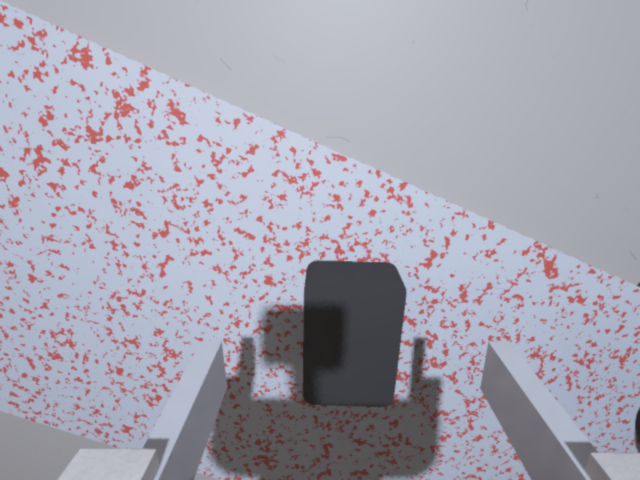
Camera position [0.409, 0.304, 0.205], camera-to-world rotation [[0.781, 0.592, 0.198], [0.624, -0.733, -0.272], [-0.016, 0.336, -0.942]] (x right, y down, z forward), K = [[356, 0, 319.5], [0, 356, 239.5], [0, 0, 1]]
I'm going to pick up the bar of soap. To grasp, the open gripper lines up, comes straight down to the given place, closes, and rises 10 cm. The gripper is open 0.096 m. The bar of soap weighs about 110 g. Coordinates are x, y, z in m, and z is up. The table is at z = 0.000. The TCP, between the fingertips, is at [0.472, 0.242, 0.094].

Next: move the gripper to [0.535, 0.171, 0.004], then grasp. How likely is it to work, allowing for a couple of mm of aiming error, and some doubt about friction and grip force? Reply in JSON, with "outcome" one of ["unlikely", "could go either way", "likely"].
{"outcome": "could go either way"}
